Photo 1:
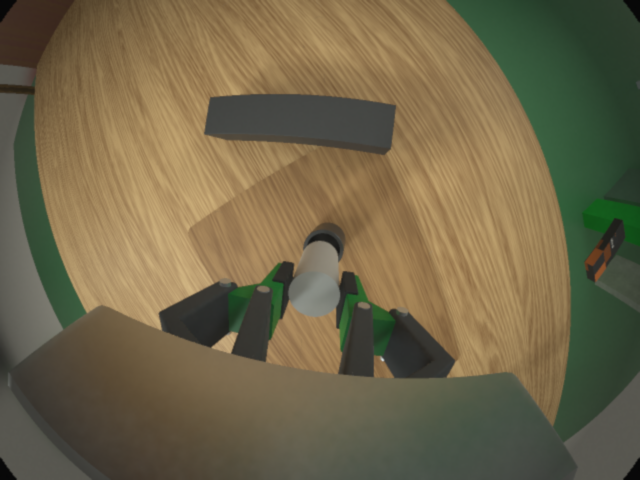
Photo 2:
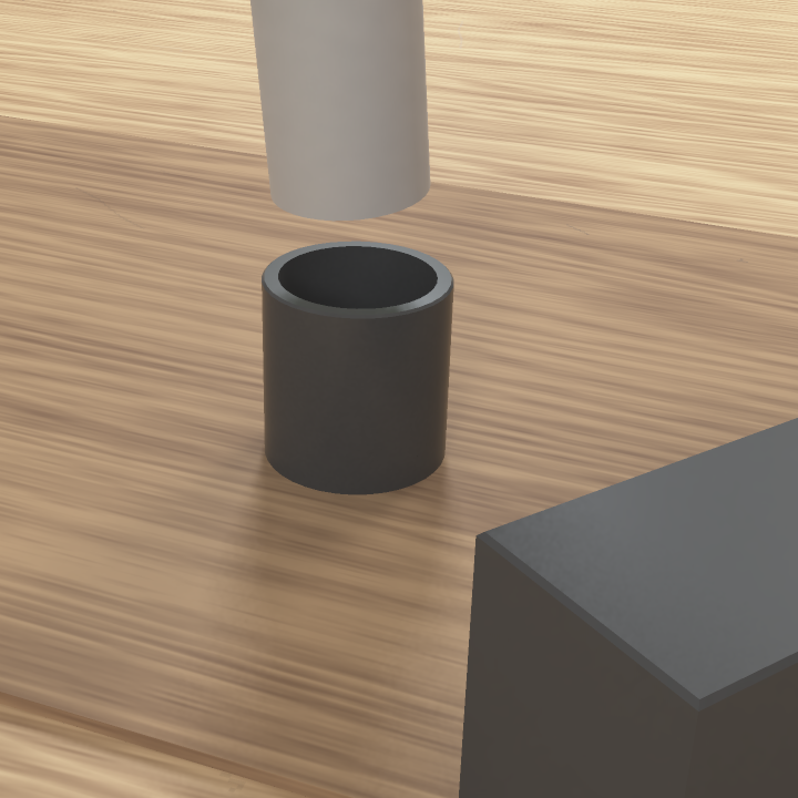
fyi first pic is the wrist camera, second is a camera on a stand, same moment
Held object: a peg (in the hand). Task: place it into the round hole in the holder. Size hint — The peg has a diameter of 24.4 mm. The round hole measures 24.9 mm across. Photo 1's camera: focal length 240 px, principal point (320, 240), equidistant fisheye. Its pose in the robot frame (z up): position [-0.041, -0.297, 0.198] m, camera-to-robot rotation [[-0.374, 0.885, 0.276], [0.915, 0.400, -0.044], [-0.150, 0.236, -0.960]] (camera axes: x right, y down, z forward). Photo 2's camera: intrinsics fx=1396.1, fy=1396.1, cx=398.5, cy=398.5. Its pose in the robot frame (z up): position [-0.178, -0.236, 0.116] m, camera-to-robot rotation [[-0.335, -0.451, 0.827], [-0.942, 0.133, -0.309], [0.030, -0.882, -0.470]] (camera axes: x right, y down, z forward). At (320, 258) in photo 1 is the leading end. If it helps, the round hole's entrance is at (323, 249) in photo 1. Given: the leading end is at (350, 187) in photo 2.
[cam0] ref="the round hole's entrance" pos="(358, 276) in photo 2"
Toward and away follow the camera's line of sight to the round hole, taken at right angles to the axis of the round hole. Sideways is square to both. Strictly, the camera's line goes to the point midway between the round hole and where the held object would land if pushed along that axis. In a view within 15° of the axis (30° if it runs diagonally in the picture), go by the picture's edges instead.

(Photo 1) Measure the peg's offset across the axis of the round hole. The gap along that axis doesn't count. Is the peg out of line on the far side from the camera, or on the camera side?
On the far side from the camera, 2.2 mm.

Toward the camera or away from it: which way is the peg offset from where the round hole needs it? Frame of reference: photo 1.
Away

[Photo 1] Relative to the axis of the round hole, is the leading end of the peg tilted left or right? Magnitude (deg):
5.3° left

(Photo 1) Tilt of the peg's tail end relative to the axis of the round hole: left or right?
Right
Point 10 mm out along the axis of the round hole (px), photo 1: (321, 253)
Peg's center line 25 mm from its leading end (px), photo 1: (317, 272)
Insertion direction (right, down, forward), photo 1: [0.15, -0.24, 0.96]
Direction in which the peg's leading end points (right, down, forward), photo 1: [0.05, -0.25, 0.97]
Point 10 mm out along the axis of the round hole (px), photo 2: (359, 215)
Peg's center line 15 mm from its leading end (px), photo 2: (343, 92)
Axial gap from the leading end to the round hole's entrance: 13.7 mm
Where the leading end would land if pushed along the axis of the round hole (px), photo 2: (349, 271)
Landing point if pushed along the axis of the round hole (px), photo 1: (322, 252)

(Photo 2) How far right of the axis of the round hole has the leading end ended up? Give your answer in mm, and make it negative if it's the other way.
-1.4
